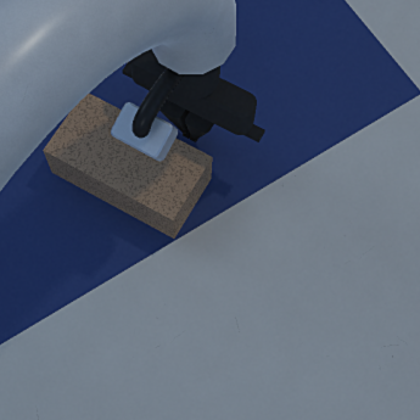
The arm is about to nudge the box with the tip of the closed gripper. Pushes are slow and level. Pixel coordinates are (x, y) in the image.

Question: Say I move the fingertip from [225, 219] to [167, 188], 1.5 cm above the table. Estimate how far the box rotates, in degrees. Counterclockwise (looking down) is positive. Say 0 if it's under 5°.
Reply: 0
